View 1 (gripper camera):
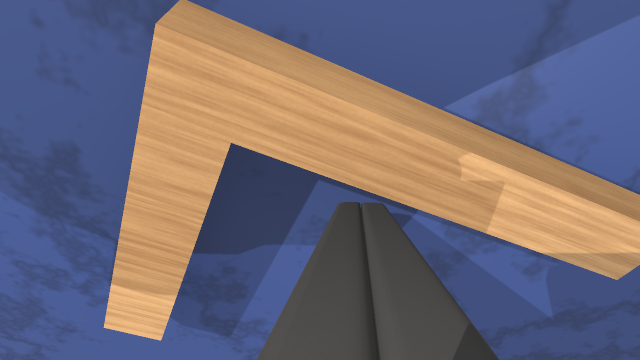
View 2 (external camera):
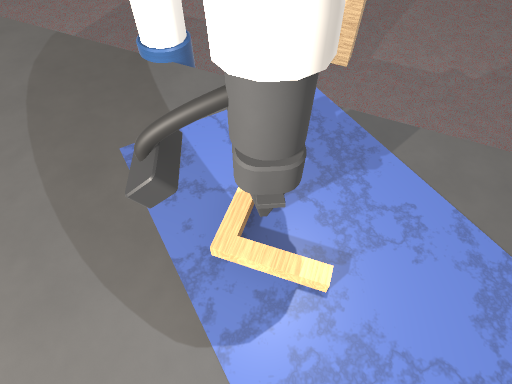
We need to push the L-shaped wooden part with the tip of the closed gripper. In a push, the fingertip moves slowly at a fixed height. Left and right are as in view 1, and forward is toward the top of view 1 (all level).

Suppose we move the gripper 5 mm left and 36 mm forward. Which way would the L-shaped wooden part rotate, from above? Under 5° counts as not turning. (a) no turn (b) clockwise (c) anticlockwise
c

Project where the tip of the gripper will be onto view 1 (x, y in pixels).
(347, 99)

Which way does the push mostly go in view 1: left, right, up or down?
up
